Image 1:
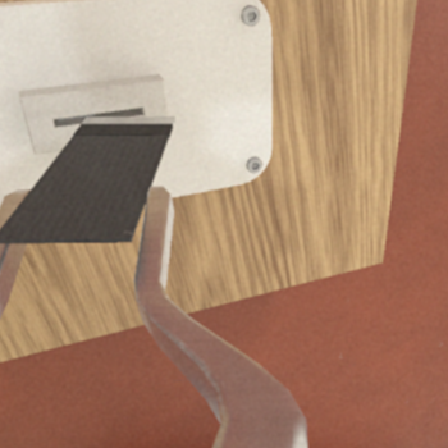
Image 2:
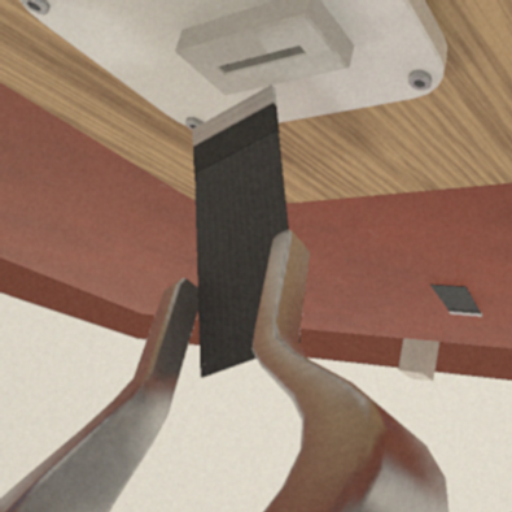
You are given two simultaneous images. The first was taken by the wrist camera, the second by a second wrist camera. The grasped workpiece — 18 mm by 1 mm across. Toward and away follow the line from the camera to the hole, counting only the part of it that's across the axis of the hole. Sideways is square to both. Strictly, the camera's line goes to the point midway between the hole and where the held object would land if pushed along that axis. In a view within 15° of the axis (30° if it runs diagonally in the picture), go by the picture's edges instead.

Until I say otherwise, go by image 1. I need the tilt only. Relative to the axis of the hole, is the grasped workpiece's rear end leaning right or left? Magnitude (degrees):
20° left
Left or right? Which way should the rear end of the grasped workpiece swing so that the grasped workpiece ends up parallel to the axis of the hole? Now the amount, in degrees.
20° right
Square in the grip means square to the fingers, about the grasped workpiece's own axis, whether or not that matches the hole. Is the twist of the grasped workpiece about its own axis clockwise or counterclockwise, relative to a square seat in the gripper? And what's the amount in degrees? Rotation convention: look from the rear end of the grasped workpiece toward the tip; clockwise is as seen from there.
1° clockwise
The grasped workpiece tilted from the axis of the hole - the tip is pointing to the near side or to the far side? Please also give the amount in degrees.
7° to the far side
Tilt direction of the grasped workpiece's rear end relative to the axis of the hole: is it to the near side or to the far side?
Near side
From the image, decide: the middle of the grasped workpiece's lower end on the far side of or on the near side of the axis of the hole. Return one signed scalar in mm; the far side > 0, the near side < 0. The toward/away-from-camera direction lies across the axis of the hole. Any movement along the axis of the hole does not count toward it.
0.0
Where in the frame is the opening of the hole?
(100, 117)
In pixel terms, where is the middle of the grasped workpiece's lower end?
(131, 119)
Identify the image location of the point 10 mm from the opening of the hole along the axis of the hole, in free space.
(106, 134)
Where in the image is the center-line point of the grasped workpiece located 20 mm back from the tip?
(109, 157)
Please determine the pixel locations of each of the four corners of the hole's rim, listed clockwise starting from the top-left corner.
(53, 120), (143, 107), (144, 115), (55, 127)
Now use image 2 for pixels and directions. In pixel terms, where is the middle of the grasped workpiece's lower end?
(232, 109)
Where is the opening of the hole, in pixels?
(260, 61)
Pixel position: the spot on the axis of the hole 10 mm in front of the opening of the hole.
(246, 110)
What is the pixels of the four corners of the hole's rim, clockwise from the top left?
(218, 67), (299, 46), (305, 54), (225, 74)
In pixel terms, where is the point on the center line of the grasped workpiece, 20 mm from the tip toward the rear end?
(238, 202)
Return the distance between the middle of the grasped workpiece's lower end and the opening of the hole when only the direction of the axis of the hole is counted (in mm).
7.7
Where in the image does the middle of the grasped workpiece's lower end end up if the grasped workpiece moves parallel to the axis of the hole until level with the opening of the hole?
(243, 72)
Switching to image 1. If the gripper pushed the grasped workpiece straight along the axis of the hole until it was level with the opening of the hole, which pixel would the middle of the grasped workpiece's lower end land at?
(124, 107)
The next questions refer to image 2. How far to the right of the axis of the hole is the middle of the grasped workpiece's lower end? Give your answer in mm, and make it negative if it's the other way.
-2.2
